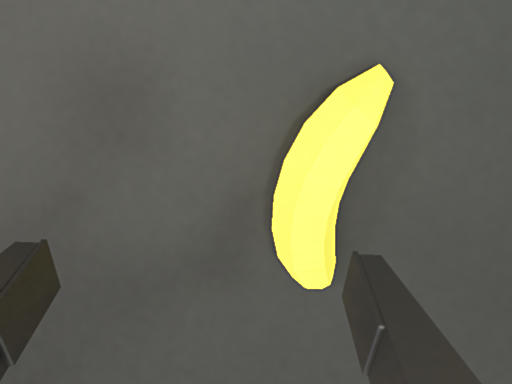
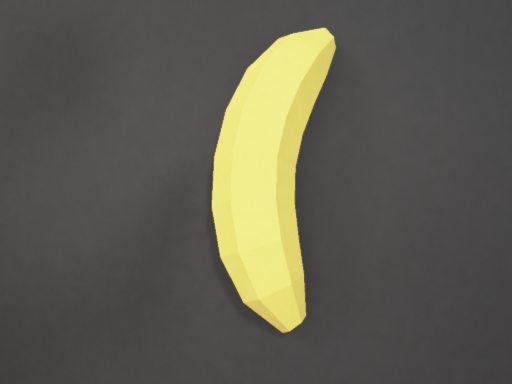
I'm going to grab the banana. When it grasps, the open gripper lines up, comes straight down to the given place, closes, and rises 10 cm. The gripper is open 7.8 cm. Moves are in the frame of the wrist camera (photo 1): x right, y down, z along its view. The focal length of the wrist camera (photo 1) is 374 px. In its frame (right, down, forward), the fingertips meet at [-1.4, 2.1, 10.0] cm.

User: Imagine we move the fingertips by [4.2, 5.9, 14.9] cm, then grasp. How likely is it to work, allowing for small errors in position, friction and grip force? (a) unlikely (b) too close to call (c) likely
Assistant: a
